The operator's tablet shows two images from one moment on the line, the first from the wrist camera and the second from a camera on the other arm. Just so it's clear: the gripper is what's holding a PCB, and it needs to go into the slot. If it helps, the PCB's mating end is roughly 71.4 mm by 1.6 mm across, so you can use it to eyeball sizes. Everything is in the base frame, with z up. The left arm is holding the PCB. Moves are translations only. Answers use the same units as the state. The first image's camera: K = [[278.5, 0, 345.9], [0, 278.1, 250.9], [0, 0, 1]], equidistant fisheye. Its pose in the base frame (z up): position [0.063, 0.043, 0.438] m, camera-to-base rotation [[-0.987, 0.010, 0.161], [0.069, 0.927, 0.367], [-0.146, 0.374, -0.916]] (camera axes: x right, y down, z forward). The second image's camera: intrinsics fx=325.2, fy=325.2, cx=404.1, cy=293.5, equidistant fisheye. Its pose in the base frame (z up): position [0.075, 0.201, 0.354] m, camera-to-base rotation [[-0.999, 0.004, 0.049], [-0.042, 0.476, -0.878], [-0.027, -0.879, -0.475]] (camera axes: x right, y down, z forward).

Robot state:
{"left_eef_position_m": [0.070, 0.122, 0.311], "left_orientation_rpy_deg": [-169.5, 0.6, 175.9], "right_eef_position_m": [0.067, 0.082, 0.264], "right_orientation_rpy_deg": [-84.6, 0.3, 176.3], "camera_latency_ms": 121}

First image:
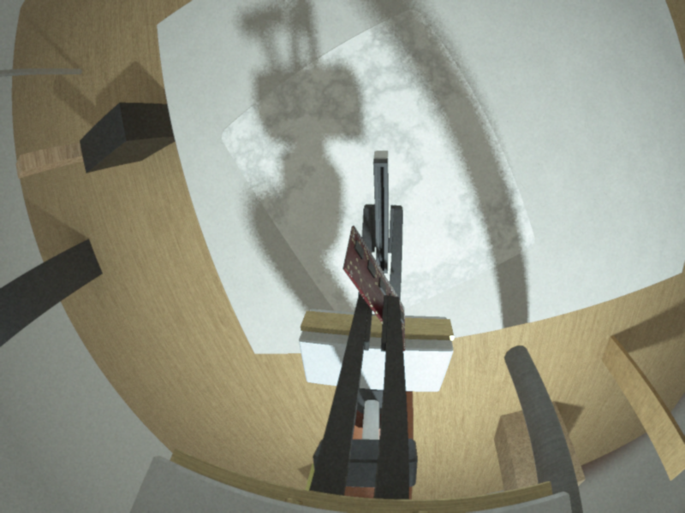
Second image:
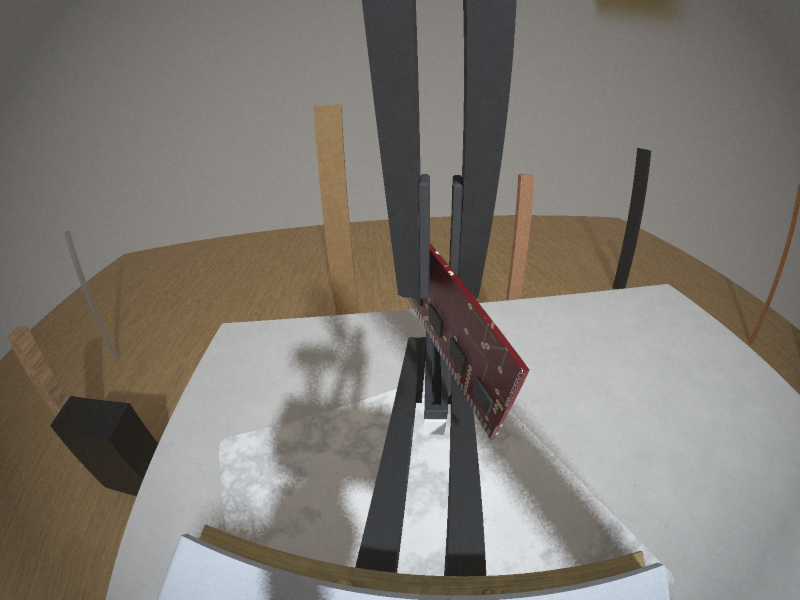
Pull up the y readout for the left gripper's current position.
0.122
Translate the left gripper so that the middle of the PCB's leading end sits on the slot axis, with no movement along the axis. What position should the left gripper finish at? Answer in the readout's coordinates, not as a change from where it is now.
[0.069, 0.100, 0.317]
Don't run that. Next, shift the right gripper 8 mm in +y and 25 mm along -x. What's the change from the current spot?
[-0.025, 0.008, 0.000]
